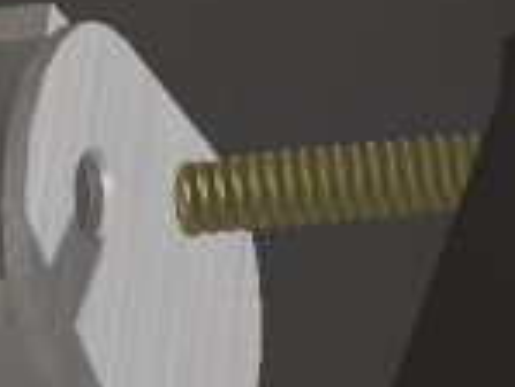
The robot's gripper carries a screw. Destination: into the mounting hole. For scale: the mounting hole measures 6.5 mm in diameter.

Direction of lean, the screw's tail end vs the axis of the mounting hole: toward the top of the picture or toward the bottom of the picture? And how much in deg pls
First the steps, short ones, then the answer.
Tip at (185, 198)
20 mm back along its center line: (440, 174)
If it were straight, that would be at (438, 174)
The difference has a component of 0.4 px toward the bottom of the picture
At about 13.31 px/mm, that's 0.4 / 13.31 = 0.0 mm
Its tail end leans asin(0.0 / 20) = 0° that way
Answer: 0°

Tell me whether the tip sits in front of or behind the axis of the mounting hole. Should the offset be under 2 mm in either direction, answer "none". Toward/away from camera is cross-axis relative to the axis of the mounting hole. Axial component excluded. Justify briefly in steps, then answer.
Tip at (185, 198), mounting hole at (94, 195)
Gap along the axis ≈ 7.0 mm
Pushed straight in, it lands at (99, 207)
Its miss has a component of 4.1 px away from the viewer
Scale that way ≈ 5.12 px/mm
Offset = 4.1 / 5.12 = 0.8 mm
Answer: none

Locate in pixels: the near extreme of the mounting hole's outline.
(77, 196)

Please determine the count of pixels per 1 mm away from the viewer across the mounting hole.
5.1
